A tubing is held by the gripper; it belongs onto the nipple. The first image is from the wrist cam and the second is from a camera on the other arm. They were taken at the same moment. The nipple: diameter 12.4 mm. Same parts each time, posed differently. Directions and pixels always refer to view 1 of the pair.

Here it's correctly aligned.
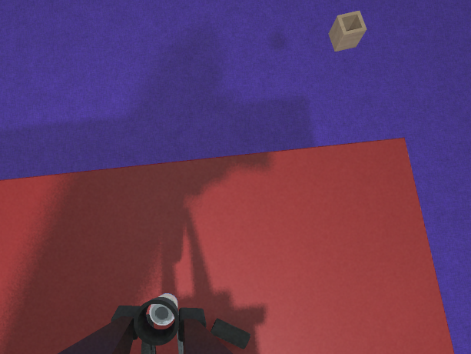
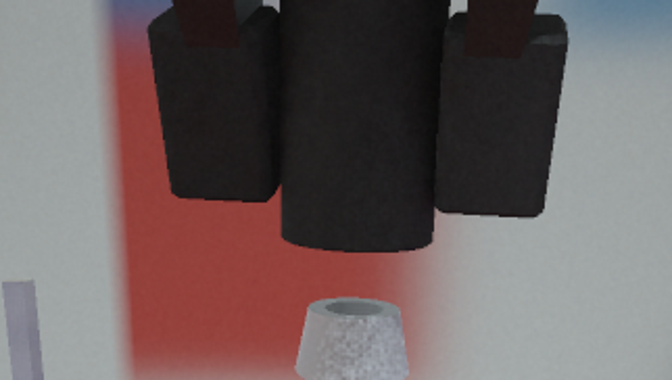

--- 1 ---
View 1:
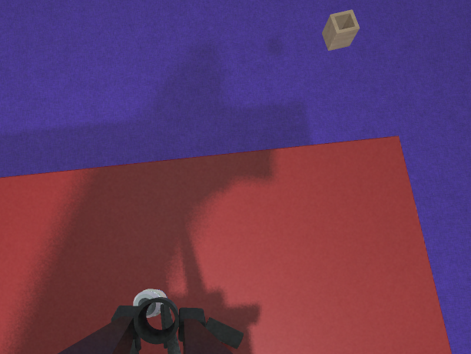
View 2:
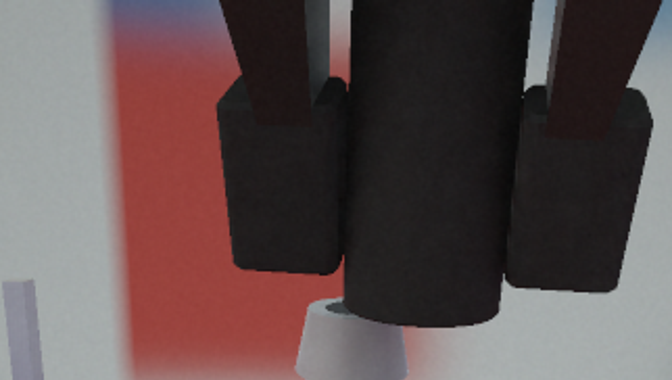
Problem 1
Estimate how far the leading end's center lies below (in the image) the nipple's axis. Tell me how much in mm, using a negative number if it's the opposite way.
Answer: 4.3

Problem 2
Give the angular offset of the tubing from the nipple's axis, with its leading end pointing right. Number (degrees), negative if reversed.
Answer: 0

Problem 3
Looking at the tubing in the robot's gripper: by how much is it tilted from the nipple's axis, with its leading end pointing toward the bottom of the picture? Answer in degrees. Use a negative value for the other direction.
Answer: 0

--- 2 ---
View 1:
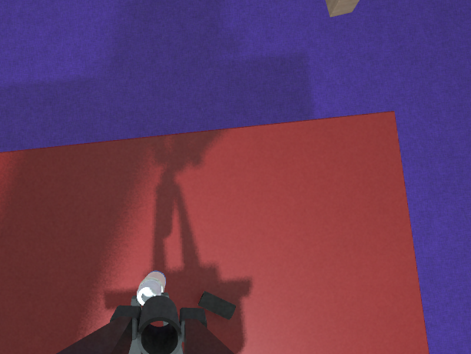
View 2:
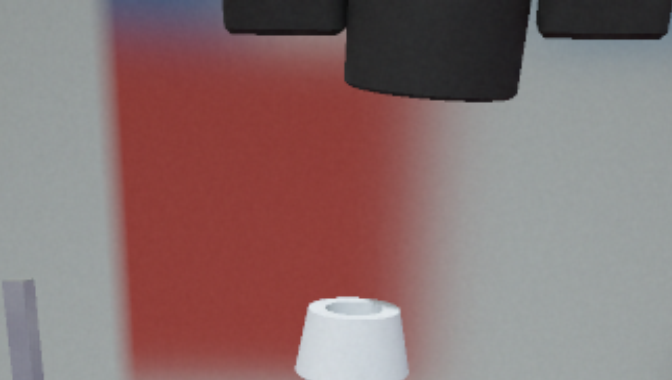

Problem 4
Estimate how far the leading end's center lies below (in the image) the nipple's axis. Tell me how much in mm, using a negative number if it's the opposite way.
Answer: 3.9

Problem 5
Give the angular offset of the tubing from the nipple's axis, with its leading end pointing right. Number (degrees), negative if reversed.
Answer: -2

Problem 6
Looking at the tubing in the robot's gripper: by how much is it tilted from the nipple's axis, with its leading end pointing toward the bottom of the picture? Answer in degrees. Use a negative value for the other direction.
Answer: -5

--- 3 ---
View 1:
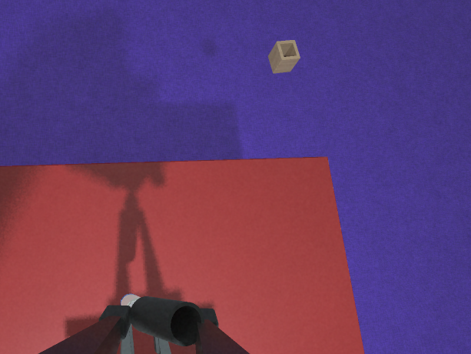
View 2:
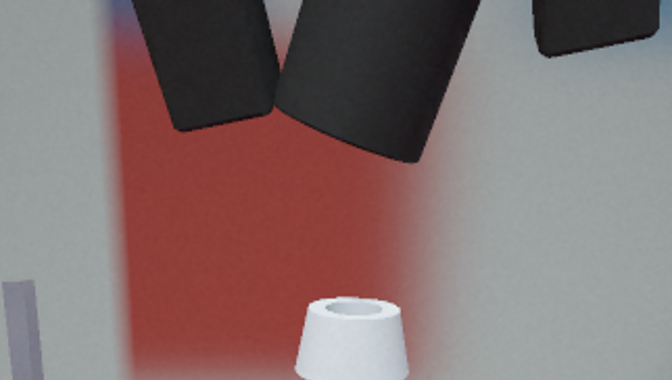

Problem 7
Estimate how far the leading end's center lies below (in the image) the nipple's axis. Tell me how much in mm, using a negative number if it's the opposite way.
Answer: -2.5

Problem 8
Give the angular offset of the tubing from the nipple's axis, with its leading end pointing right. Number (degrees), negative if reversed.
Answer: -19

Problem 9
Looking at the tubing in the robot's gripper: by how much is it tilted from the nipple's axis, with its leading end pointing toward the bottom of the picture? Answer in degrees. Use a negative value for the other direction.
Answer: -1

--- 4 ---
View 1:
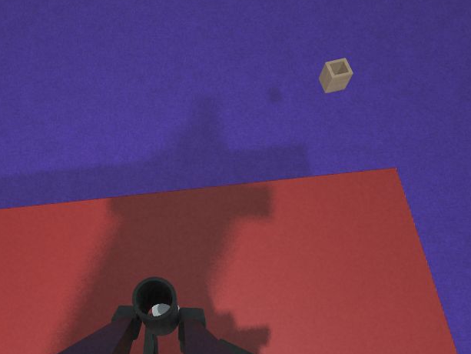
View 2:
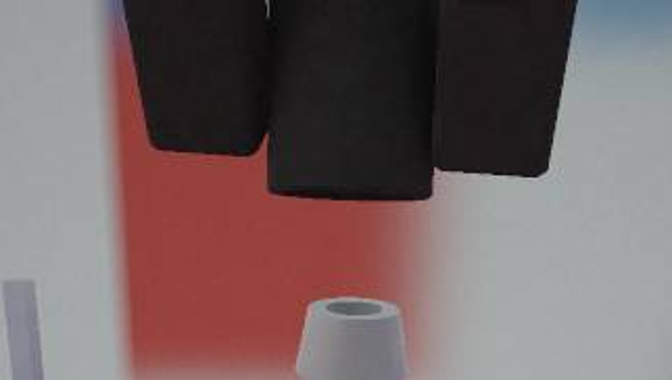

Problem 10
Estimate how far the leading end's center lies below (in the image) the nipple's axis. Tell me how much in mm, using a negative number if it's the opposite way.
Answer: 4.9

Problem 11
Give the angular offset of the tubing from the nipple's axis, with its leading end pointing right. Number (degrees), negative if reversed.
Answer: 1

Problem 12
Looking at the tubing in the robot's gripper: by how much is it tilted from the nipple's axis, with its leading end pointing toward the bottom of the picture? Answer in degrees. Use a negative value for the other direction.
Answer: 10
